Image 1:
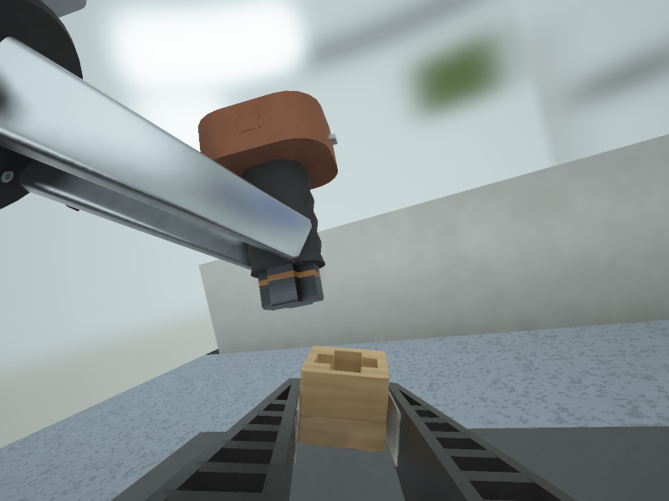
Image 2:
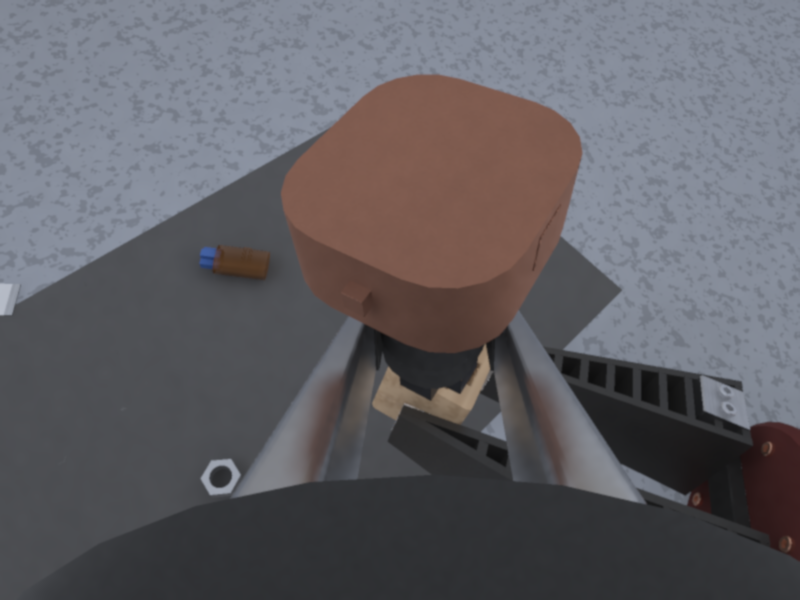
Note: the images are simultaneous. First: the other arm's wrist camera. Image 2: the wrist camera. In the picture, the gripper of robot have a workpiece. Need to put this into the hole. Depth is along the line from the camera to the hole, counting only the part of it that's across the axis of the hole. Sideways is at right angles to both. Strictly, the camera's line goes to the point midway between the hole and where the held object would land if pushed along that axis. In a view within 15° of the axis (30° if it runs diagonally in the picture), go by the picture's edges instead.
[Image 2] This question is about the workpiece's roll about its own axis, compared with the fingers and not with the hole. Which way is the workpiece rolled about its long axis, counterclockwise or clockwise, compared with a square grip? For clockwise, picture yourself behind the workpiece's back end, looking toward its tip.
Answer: clockwise
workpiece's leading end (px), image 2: (434, 364)
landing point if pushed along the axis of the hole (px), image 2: (415, 400)

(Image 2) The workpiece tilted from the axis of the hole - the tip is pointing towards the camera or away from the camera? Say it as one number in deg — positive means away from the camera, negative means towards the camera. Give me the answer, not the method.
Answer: 15

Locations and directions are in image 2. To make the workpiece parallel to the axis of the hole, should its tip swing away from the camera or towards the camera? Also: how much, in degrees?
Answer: towards, 15°
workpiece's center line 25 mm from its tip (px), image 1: (284, 240)

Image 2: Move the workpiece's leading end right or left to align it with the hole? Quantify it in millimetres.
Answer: right, 1.8 mm

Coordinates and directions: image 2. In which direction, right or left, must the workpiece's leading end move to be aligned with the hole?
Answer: right
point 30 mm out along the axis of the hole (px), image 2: (479, 296)

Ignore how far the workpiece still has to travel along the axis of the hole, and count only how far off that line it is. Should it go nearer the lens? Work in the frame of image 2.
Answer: No

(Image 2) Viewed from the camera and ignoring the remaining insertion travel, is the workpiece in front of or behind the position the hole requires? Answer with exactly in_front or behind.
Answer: in_front
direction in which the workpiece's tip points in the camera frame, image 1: [0.18, 0.96, -0.23]
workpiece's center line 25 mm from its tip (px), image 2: (434, 313)

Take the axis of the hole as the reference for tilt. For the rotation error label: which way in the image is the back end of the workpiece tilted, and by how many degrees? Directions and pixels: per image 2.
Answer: Left, 13°

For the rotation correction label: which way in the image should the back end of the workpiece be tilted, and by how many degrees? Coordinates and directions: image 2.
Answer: Right, 13°
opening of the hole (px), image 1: (346, 360)
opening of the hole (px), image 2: (445, 357)

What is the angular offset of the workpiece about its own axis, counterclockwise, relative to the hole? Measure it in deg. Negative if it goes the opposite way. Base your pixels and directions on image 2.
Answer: -5

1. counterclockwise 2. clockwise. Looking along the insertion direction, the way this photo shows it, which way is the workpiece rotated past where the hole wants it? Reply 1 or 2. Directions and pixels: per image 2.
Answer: 2
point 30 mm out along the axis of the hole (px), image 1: (351, 276)
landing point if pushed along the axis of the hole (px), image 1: (291, 353)
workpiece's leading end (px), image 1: (294, 305)

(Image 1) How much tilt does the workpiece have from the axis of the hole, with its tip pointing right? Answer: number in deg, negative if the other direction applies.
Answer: 13

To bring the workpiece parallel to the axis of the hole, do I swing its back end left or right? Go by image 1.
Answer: right
